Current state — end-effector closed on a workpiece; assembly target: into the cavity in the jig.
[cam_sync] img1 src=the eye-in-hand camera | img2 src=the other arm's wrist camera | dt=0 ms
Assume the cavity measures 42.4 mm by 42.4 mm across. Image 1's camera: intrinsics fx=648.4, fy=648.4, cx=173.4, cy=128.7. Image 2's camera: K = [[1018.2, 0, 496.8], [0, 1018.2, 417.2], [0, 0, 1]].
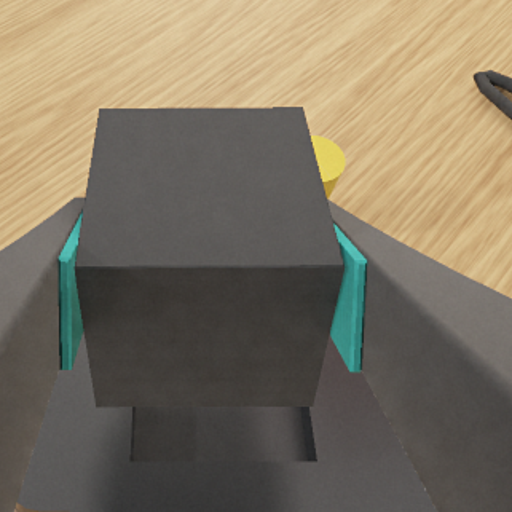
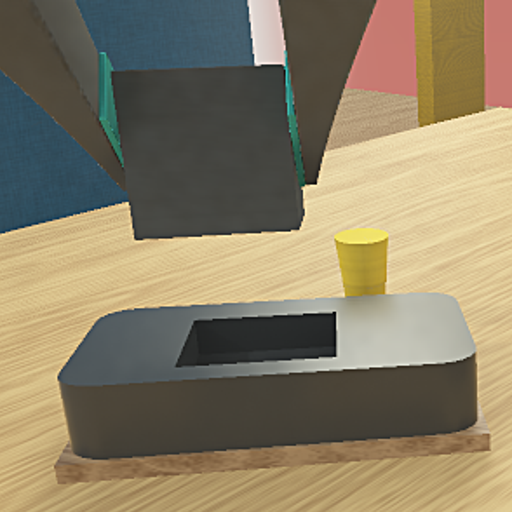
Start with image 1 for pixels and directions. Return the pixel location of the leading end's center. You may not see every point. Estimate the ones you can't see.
(201, 316)
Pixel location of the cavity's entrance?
(219, 371)
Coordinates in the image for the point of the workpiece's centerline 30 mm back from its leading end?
(203, 215)
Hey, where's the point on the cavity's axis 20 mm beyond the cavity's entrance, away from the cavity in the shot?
(223, 331)
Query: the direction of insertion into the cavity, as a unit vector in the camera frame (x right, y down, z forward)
[0.00, 0.72, 0.69]
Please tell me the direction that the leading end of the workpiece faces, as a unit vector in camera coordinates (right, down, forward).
[0.01, 0.79, 0.62]
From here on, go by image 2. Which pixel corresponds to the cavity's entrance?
(261, 337)
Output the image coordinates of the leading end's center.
(226, 226)
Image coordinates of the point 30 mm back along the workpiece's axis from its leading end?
(212, 110)
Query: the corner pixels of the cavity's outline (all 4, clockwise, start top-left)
(194, 320), (336, 311), (336, 357), (174, 367)
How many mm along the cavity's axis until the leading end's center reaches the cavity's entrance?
33 mm
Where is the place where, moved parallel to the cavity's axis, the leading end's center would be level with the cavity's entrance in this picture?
(240, 342)
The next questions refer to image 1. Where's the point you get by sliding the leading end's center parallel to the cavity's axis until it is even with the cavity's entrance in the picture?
(197, 385)
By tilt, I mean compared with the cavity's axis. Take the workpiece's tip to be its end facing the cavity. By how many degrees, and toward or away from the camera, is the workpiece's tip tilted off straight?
6 degrees, toward the camera.
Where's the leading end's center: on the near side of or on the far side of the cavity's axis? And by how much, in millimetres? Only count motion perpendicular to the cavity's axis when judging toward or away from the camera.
Near side, 4 mm
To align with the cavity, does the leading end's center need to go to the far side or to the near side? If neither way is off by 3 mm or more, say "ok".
Far side
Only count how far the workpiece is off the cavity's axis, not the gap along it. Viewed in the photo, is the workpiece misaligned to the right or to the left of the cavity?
Left
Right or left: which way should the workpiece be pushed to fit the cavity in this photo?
It should be pushed to the right.
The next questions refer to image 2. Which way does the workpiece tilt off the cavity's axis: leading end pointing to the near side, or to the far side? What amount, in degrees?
Near side, 6 deg
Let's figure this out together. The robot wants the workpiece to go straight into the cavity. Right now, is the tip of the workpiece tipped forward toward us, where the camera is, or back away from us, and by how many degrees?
Forward toward us, 6 degrees.
